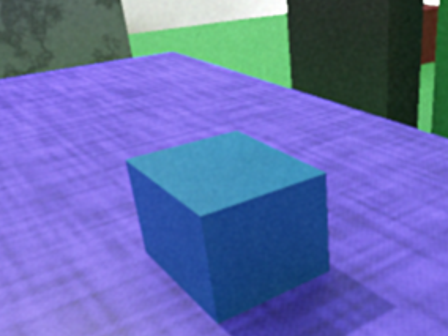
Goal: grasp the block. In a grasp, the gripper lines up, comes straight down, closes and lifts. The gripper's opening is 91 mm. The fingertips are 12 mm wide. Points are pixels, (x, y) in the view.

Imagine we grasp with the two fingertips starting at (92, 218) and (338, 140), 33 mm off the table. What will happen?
It's held firmly, and lifts cleanly.
